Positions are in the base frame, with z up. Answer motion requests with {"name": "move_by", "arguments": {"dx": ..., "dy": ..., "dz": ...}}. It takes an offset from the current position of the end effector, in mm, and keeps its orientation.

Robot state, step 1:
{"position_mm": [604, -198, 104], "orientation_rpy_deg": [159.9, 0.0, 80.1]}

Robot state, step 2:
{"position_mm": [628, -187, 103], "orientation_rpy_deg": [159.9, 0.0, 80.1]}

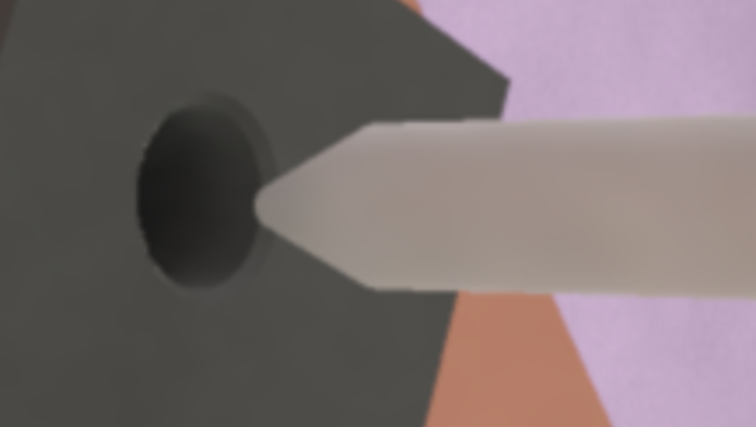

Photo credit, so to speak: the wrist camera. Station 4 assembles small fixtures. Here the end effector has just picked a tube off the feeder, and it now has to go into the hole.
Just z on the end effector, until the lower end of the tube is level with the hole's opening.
{"name": "move_by", "arguments": {"dx": 0, "dy": 0, "dz": -4}}
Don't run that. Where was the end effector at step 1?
[604, -198, 104]
